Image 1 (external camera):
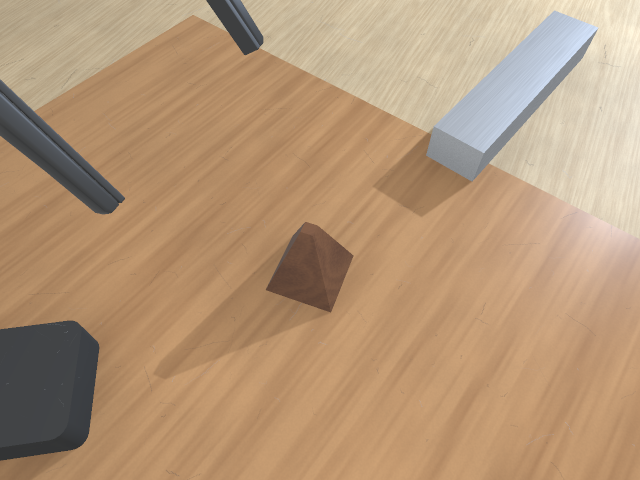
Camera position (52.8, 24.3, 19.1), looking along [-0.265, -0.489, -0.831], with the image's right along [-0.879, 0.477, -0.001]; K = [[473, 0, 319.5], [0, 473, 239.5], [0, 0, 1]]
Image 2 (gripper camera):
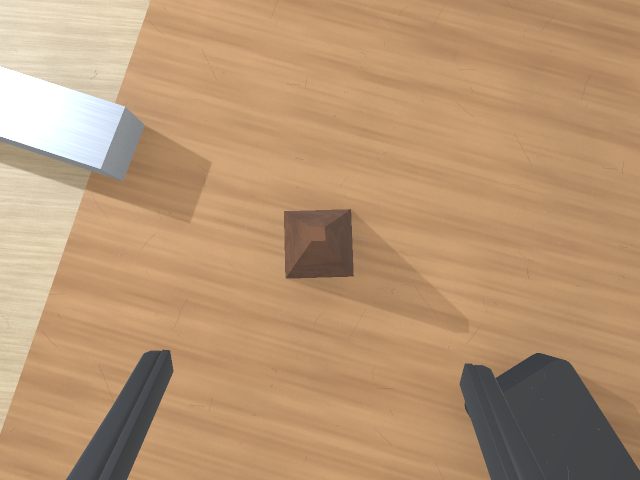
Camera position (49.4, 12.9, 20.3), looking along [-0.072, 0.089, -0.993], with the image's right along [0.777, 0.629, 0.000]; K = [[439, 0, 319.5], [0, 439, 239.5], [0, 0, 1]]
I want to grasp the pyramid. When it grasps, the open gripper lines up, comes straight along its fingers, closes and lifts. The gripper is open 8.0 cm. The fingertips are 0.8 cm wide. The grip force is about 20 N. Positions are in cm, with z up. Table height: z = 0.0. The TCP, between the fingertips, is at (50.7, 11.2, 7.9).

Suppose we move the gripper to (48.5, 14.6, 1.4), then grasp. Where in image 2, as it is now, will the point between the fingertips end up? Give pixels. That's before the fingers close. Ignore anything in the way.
(327, 246)

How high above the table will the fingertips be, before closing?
1.4 cm

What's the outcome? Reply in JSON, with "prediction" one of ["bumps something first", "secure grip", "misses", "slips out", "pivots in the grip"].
{"prediction": "secure grip"}
